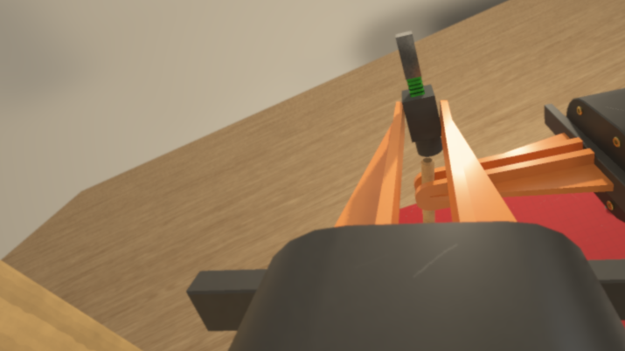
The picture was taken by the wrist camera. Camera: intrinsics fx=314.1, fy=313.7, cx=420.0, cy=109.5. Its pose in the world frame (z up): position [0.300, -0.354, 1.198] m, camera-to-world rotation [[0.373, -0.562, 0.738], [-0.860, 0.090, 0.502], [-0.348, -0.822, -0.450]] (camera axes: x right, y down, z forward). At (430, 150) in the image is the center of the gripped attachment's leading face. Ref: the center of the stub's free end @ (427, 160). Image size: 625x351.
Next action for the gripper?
Tilt the gripped attachment's tail end 10° to the right and 4° nearer to the camera, pivoting on its leading end. Shift the gripped attachment 1.6 mm to the left and 2.7 mm nearer to the camera. Then slide it straight on.

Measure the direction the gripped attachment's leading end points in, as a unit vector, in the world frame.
[-0.16, 0.09, -0.98]

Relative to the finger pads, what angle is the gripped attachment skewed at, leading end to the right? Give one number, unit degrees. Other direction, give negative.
+10

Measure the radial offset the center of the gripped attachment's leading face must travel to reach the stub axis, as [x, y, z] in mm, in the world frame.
[-3.0, 0.3, 0.6]

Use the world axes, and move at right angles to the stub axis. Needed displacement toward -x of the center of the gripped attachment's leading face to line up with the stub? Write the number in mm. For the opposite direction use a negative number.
+3.0

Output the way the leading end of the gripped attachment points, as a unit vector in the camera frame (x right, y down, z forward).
[0.21, 0.90, 0.37]

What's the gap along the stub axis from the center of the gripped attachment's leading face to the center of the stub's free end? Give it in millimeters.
4.5 mm

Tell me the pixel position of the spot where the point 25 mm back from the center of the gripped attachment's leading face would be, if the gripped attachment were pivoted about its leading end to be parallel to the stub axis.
(429, 108)

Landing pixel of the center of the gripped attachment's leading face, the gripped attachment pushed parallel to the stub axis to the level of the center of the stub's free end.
(430, 157)
